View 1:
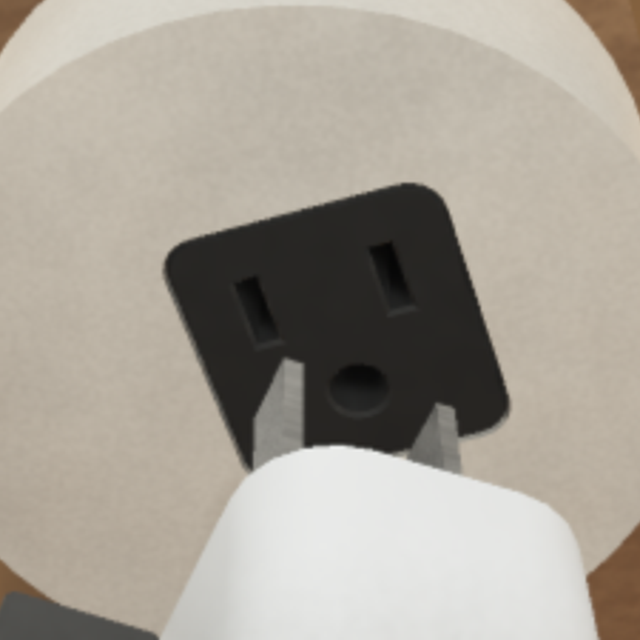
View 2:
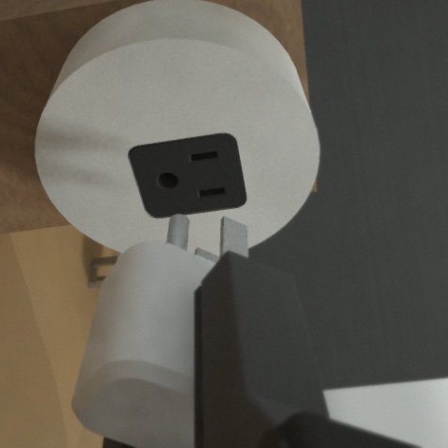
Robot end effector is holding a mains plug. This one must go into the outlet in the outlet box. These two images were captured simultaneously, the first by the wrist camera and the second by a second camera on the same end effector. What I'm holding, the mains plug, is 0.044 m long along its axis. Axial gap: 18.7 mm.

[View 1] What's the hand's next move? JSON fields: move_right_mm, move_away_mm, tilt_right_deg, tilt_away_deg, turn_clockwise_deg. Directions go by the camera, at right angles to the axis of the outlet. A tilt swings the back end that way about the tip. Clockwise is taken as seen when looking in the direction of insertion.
{"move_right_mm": 0.8, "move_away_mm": 3.1, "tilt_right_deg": -2, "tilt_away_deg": -4, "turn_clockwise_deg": -39}

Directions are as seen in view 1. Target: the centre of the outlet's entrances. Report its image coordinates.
(340, 341)

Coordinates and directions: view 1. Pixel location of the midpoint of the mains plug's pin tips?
(330, 455)

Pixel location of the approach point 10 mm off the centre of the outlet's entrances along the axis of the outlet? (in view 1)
(340, 414)

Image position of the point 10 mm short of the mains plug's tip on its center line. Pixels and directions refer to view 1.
(332, 556)

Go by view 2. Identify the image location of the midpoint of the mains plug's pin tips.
(201, 229)

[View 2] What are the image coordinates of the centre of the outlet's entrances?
(188, 178)

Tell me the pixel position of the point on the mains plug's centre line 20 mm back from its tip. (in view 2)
(196, 303)

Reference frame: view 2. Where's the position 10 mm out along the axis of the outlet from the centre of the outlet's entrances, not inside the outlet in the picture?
(188, 204)

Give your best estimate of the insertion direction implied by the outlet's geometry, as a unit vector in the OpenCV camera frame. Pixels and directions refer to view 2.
[0.00, -0.52, 0.85]

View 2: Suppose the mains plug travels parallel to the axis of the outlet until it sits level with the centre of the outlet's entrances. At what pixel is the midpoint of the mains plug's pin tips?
(200, 176)

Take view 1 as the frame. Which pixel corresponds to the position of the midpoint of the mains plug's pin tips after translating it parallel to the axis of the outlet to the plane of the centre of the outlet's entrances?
(331, 313)

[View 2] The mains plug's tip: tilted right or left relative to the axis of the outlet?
Right

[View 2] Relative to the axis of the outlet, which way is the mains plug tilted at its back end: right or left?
Left
